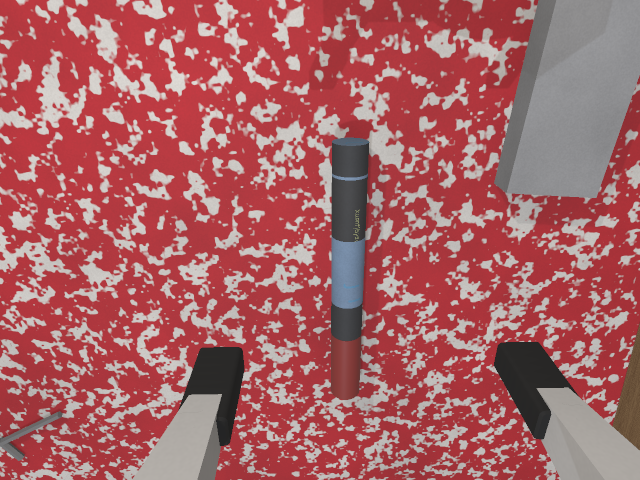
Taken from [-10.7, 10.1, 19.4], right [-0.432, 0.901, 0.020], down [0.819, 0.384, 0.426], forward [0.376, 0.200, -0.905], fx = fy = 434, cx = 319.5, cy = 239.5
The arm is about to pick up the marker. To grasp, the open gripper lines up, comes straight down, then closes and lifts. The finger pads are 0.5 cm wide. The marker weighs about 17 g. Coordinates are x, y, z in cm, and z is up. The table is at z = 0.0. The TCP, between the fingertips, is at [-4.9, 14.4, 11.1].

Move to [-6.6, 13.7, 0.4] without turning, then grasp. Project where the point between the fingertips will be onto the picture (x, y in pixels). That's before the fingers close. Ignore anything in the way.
[344, 165]

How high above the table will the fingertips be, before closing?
0.4 cm

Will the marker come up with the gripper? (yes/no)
yes

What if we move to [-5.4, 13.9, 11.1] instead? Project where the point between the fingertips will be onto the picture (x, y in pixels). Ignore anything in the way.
[363, 334]

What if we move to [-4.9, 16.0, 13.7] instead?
[459, 472]

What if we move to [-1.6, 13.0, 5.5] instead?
[278, 306]

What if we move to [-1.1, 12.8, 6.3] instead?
[268, 328]

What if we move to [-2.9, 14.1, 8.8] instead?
[320, 348]

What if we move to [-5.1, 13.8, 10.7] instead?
[351, 330]
